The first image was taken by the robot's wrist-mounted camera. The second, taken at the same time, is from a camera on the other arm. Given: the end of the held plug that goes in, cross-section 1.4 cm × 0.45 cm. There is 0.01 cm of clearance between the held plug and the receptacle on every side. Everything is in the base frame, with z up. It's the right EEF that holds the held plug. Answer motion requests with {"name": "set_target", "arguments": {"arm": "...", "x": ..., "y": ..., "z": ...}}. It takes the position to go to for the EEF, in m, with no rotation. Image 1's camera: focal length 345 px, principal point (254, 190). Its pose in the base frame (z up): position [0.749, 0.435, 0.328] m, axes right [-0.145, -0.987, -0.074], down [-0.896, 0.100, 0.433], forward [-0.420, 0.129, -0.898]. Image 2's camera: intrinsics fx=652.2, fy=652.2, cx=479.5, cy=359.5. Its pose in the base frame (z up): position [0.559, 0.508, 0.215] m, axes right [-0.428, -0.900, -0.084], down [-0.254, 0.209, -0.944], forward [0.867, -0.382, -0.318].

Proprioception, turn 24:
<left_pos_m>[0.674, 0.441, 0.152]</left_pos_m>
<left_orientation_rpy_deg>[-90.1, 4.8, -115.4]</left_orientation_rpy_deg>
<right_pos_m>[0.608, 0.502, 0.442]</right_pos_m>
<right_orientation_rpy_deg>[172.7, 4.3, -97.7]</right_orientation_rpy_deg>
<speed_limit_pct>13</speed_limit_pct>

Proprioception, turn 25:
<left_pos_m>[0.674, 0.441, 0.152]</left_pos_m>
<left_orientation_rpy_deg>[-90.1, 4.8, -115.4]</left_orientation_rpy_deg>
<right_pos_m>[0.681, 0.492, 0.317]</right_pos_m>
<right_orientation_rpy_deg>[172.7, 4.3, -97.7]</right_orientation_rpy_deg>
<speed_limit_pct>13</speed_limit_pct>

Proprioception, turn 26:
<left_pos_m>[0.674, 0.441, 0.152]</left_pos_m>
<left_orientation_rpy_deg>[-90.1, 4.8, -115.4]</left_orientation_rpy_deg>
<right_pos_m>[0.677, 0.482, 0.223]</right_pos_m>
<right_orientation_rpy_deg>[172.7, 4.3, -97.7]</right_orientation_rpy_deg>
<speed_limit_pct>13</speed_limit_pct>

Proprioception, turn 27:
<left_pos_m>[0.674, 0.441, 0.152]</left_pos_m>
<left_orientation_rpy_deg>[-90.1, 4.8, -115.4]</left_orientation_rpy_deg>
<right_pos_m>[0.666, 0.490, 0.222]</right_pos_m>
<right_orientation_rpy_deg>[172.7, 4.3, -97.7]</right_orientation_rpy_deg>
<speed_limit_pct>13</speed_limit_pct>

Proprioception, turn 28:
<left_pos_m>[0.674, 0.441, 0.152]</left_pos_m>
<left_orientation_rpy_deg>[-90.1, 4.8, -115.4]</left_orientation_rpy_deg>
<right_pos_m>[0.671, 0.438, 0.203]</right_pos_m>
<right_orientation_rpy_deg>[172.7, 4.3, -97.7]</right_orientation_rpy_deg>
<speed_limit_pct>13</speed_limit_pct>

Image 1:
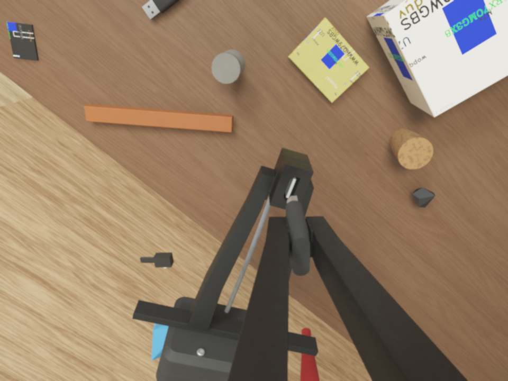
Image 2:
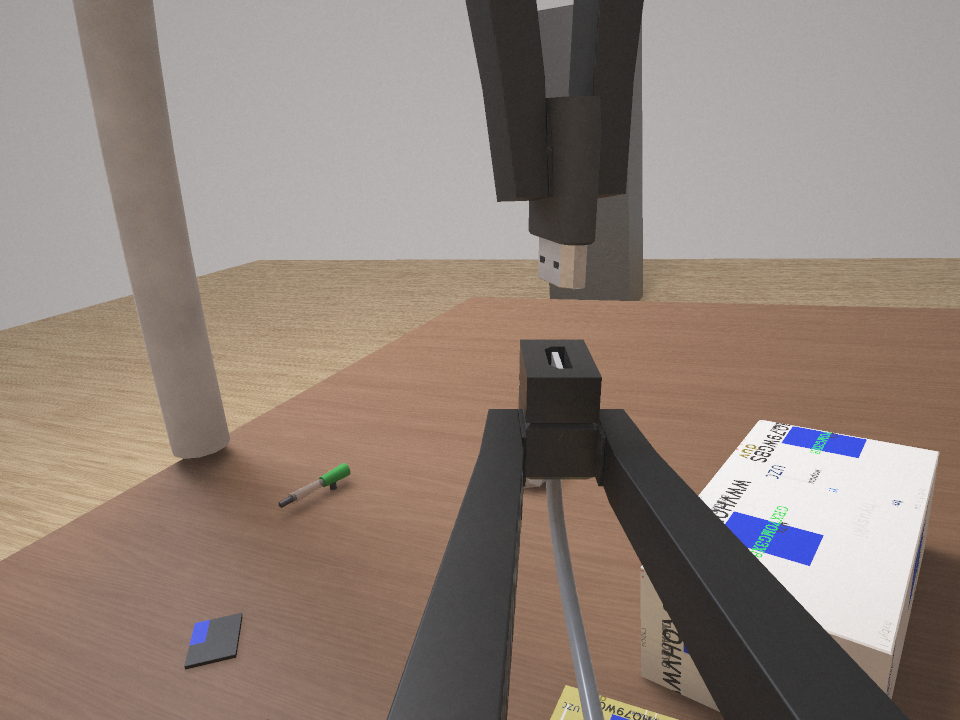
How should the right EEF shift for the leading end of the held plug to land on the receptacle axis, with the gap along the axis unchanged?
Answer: {"name": "set_target", "arguments": {"arm": "right", "x": 0.672, "y": 0.437, "z": 0.203}}
